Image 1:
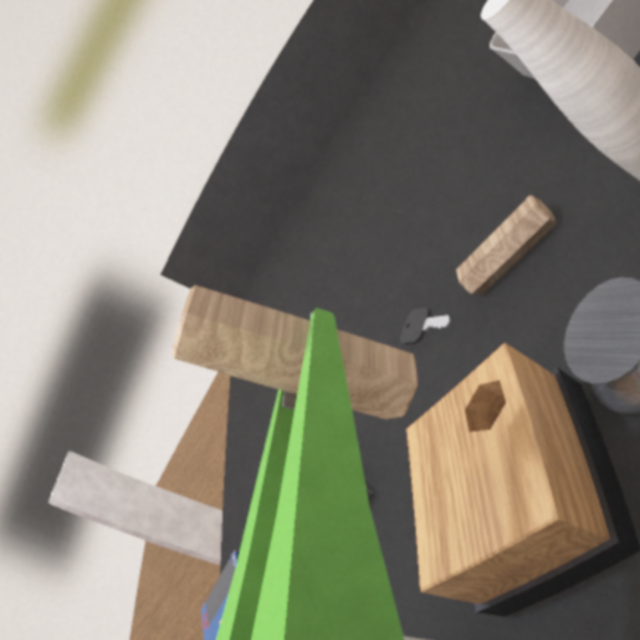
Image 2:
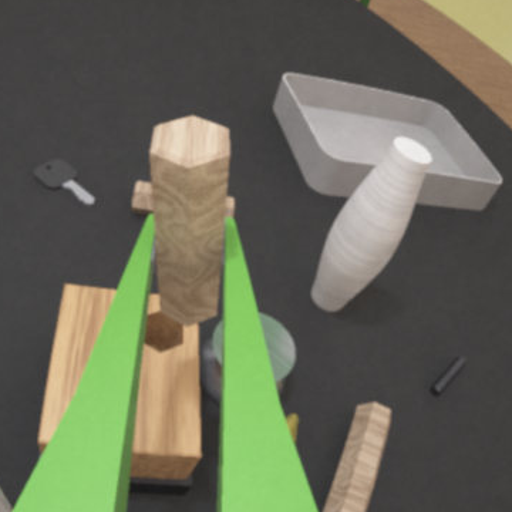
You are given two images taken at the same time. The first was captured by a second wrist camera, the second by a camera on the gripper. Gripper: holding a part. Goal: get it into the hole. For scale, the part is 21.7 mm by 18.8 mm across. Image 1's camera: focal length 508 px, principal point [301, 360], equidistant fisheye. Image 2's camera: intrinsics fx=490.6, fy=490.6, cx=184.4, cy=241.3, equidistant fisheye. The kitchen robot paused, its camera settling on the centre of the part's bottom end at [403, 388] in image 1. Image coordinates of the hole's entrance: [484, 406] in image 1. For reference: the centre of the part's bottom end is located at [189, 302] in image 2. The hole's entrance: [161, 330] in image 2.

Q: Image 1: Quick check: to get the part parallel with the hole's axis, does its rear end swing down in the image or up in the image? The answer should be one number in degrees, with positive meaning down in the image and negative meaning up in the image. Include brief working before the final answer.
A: Tip at [403, 388]
50 mm back along its center line: [242, 340]
If it were straight, that would be at [254, 316]
The difference has a component of 27.9 px down in the image
At about 3.7 px/mm, that's 27.9 / 3.7 = 7.5 mm
Its rear end leans asin(7.5 / 50) = 9° that way, so its tip points up in the image
Answer: -9
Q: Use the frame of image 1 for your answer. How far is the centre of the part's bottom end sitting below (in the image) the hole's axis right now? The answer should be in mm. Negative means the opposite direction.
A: 7.0
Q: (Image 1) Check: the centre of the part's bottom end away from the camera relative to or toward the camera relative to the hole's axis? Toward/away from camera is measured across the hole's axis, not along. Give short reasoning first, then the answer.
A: Image 1: tip at [403, 388], hole at [484, 406]
Image 2: tip at [189, 302], hole at [161, 330]
Let g be the gap along the axis, d the offset away from image 1's camera, and s the offset downward in image 1
s ≈ 7.0 mm
In image 1 it looks 24.3 mm out along the axis: 0.77 g + 0.63 d - 0.01 s = 24.3
In image 2 it looks 7.0 mm across the axis (right is positive): -0.73 d - 0.69 s = 7.0
Solving: g = 44.9 mm, d = -16.2 mm
Answer: toward
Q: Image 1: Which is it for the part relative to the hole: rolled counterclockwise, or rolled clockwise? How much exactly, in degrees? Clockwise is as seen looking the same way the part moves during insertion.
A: 4 deg clockwise
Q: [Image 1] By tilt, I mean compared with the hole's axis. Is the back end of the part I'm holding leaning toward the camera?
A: No.
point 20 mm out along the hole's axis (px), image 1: [445, 385]
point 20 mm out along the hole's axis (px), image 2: [167, 303]
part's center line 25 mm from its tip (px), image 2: [189, 254]
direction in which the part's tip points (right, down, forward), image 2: [0.00, 0.68, 0.73]
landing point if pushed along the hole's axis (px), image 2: [169, 366]
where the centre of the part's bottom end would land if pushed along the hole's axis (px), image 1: [501, 437]
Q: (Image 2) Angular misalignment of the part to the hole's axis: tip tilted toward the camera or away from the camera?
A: away
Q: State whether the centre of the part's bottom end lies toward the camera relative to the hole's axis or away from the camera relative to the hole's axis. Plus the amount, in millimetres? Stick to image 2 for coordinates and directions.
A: 16.0 mm toward
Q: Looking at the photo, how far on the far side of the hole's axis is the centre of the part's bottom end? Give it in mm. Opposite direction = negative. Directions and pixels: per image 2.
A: -16.0
